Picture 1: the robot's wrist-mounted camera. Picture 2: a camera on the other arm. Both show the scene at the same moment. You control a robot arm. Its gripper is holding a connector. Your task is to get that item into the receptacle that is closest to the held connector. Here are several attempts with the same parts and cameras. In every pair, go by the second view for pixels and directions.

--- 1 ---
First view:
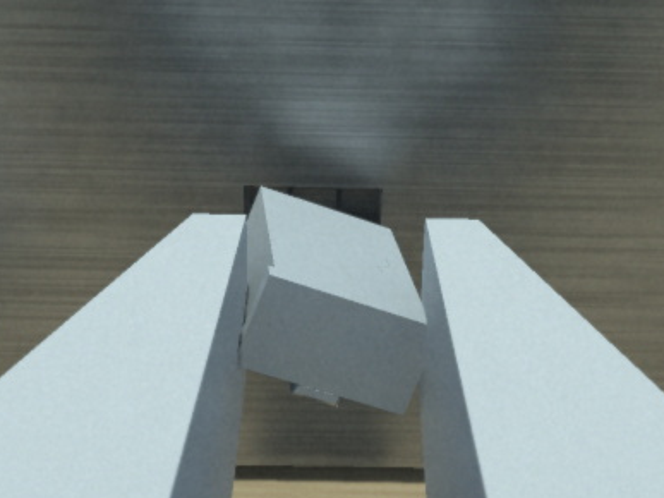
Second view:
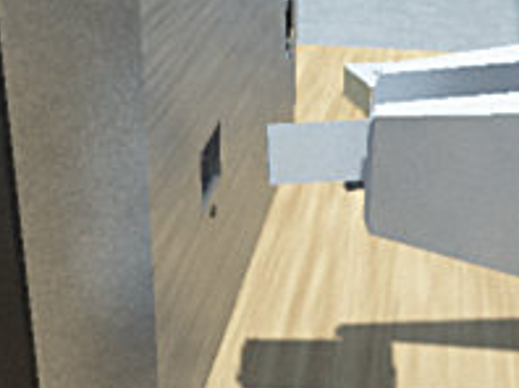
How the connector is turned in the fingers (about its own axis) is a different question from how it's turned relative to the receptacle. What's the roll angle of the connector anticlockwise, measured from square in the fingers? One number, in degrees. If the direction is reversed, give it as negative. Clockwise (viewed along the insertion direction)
-20.5
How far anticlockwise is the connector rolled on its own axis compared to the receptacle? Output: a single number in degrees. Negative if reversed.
-20.7
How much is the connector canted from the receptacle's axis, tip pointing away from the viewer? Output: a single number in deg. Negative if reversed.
-5.4
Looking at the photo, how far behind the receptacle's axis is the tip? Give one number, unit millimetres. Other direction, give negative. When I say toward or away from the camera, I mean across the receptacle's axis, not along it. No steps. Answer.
-0.6
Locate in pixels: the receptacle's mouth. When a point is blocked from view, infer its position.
[211, 165]
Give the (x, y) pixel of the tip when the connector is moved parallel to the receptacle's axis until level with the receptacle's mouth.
[211, 152]

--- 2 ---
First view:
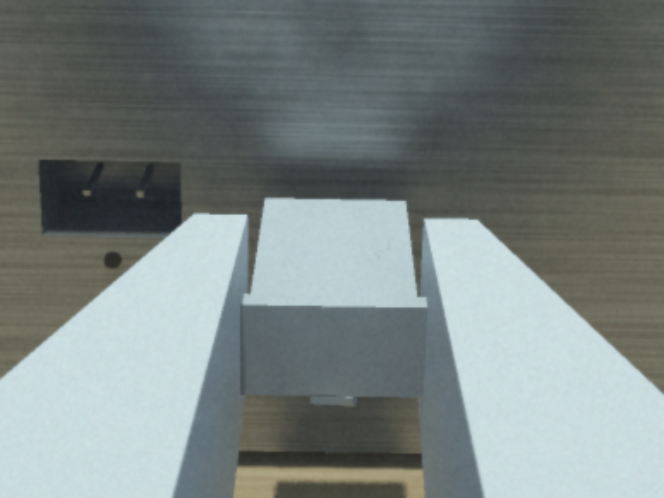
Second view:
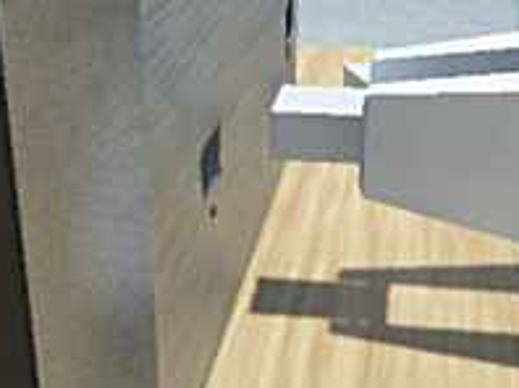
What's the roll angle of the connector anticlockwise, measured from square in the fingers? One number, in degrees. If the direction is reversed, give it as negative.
0.0
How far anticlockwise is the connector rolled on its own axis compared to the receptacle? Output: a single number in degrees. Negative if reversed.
0.0
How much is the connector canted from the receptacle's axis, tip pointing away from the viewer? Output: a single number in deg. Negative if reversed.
0.0
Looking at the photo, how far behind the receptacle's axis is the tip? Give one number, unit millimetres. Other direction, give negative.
+24.1
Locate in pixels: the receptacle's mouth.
[211, 165]
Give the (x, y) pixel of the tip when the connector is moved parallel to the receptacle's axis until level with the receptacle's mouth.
[238, 119]

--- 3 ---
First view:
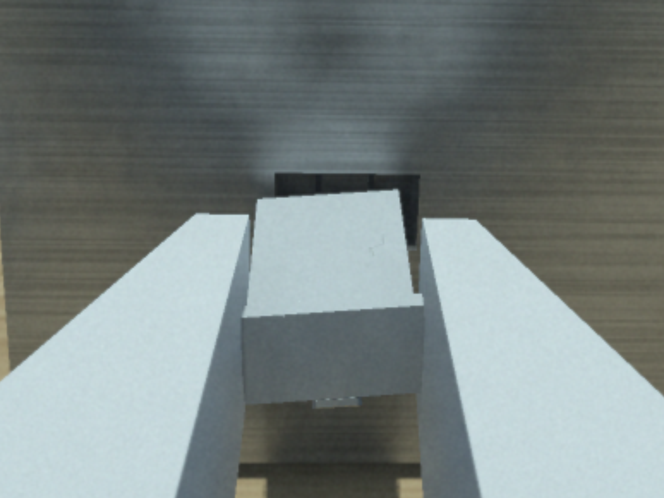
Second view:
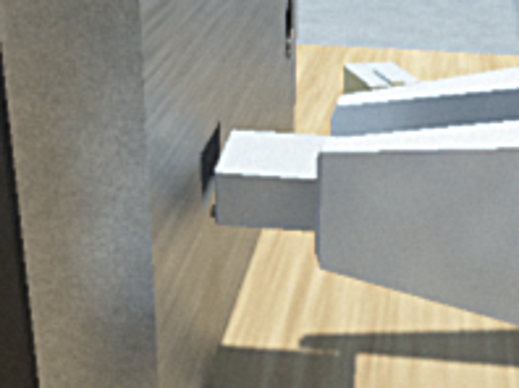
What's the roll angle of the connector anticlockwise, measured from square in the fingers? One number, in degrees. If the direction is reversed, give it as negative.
+4.7
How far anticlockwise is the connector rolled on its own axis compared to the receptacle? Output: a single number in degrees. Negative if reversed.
+4.7
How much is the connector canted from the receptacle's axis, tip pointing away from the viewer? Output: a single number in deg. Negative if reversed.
-0.4
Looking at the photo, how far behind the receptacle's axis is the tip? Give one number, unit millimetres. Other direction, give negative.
-1.3
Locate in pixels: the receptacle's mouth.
[211, 165]
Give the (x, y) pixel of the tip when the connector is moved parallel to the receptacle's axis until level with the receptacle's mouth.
[209, 175]

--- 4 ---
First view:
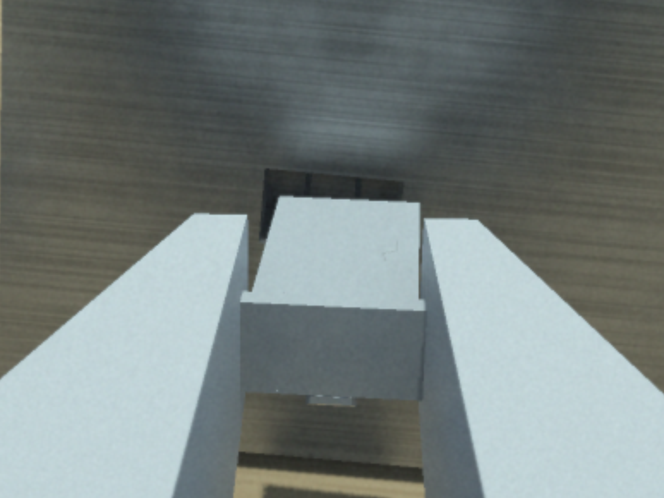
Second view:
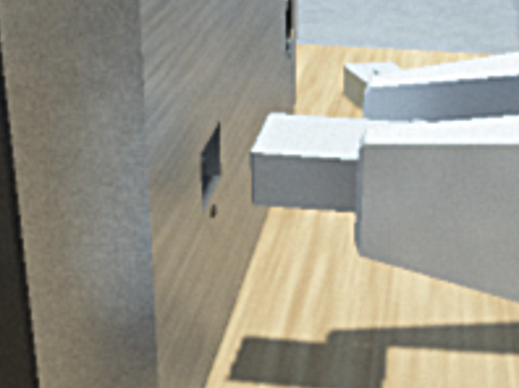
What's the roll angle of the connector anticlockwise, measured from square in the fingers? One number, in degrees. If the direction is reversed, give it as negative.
0.0
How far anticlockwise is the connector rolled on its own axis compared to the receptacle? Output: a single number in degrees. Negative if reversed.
+4.1
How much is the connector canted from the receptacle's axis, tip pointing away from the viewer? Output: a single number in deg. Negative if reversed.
+2.3
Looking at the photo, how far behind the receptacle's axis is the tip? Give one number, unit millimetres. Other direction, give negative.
+1.7
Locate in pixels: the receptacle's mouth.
[211, 165]
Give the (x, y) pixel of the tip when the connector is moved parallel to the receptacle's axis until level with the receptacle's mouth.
[213, 155]

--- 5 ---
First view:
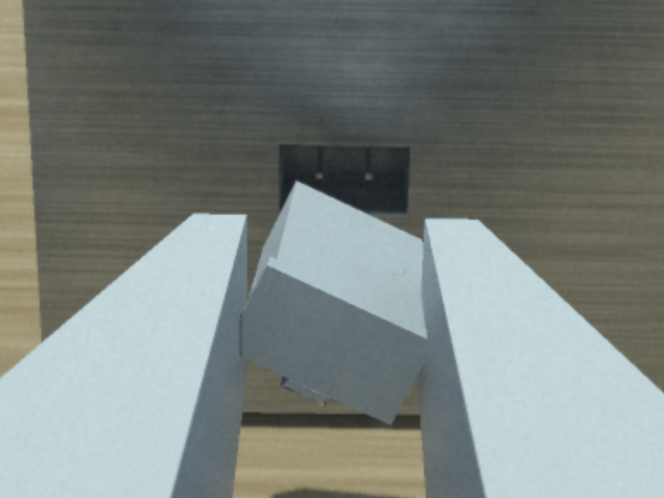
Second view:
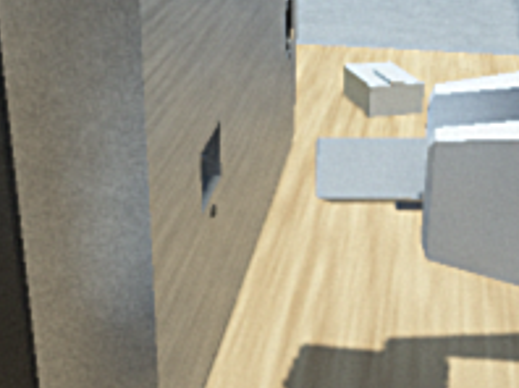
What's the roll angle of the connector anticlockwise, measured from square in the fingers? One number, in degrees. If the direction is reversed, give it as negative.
-24.3
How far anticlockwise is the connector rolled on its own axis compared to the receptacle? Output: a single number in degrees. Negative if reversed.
-24.3
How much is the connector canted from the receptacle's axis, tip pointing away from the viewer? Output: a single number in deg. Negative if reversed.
+3.9
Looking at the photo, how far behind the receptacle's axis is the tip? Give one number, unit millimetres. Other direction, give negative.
-0.1
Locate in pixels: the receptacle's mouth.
[211, 165]
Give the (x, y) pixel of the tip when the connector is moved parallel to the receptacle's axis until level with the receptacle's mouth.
[211, 165]

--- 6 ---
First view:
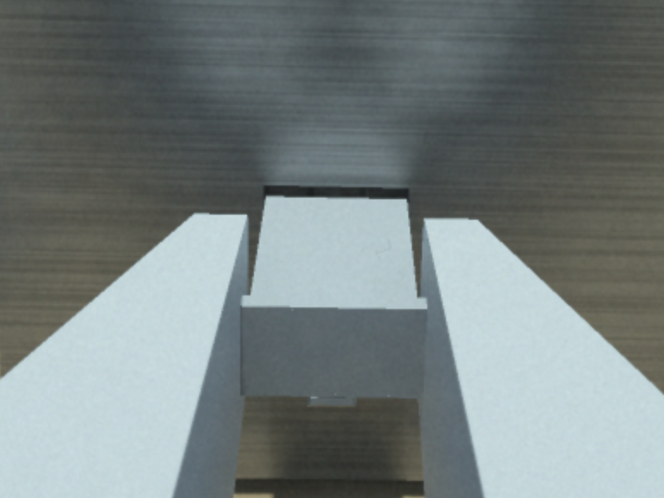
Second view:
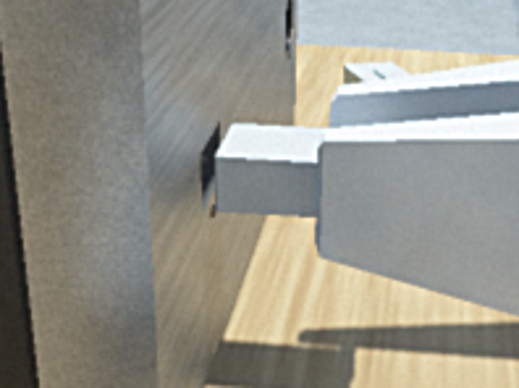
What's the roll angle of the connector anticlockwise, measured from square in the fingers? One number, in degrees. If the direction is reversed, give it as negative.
0.0
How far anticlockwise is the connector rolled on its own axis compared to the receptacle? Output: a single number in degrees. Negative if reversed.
0.0
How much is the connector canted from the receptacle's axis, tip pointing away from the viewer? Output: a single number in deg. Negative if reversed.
0.0
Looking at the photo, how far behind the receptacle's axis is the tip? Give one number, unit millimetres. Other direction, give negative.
0.0
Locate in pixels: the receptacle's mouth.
[211, 165]
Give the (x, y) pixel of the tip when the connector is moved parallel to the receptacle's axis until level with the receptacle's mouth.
[211, 165]
